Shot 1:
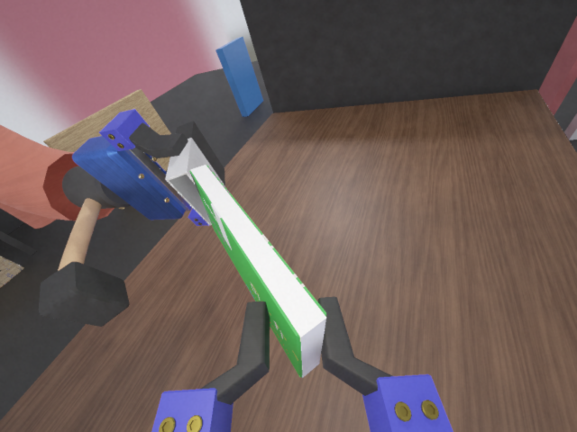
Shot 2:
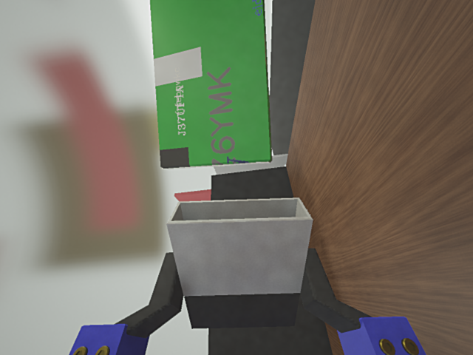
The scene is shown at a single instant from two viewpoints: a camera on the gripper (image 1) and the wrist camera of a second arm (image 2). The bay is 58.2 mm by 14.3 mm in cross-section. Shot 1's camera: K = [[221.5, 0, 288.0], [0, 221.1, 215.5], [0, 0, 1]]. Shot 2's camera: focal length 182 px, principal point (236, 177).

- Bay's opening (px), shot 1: (199, 202)
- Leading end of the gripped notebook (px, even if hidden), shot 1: (210, 200)
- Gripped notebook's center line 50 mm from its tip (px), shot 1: (238, 241)
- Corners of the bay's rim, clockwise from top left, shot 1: (168, 180), (186, 174), (224, 219), (210, 224)
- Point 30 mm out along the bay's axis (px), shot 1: (198, 230)
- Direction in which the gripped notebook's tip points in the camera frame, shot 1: [-0.55, -0.55, 0.63]
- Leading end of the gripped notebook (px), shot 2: (215, 165)
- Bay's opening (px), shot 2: (239, 209)
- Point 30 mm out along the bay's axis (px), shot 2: (236, 144)
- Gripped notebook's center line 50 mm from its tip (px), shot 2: (209, 65)
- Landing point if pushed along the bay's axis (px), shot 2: (217, 192)
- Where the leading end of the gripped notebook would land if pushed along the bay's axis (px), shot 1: (210, 186)
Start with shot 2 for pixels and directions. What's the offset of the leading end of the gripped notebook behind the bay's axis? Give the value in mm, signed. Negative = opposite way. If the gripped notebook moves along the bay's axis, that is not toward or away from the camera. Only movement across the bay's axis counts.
17.2
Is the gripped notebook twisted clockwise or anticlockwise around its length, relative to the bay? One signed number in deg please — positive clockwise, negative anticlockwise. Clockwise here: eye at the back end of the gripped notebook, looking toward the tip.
15
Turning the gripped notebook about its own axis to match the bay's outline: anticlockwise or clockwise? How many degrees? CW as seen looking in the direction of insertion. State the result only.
Anticlockwise, 15°
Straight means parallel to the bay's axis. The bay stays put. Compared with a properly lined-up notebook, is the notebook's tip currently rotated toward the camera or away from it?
The tip is rotated 23° toward the camera.
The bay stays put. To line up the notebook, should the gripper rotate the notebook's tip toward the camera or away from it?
Rotate the tip 23° away from the camera.
